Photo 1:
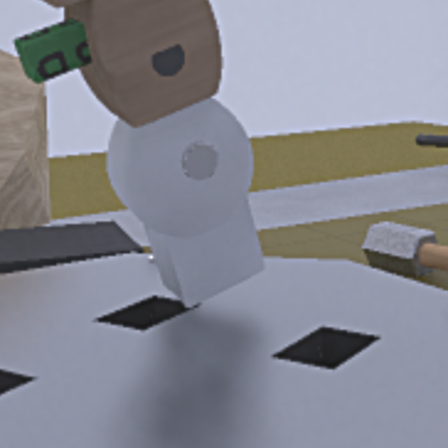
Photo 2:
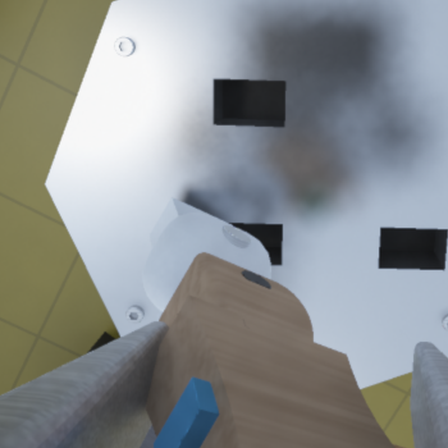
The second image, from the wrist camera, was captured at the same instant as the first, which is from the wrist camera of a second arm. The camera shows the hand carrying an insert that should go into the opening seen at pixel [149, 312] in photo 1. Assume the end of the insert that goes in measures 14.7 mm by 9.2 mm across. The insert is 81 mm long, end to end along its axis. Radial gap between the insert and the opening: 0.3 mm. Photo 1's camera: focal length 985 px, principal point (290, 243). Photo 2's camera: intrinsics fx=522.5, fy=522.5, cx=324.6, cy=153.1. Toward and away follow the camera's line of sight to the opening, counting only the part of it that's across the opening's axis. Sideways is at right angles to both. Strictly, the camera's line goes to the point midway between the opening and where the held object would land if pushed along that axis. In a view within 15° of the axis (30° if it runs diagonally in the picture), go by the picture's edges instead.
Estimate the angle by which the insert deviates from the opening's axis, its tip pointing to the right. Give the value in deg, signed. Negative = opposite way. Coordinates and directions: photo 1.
14
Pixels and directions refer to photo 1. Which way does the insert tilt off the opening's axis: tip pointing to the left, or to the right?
right
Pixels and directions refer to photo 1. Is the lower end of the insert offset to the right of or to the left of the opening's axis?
right
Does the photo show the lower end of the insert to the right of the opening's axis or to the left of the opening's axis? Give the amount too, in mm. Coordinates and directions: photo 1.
right, 10.6 mm
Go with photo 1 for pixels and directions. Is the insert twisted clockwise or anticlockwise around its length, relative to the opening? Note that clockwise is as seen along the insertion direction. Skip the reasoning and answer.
clockwise
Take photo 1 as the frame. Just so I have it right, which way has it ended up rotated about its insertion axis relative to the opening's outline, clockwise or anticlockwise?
Clockwise
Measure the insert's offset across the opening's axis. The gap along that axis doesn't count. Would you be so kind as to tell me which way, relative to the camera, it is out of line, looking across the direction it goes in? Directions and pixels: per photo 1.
Away from the camera
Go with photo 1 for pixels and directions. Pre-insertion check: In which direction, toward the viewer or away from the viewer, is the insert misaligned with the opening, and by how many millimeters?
Away from the viewer, 7.0 mm
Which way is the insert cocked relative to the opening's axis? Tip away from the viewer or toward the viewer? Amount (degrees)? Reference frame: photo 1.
away, 16°
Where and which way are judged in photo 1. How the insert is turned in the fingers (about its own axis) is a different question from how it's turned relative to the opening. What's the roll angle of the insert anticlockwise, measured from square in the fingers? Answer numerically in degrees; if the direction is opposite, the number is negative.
-31
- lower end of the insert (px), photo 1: (214, 278)
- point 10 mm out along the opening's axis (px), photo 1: (146, 250)
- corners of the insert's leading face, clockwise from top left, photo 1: (166, 286), (238, 251), (263, 270), (189, 308)
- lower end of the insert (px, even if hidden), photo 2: (191, 228)
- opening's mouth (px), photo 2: (248, 244)
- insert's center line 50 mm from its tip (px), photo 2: (246, 361)
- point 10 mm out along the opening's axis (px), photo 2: (241, 261)
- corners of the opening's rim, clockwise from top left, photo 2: (213, 222), (282, 224), (282, 265), (214, 263)
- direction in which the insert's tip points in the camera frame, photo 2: [-0.37, -0.22, 0.90]
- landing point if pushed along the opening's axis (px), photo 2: (194, 224)
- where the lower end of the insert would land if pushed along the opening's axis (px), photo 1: (215, 297)
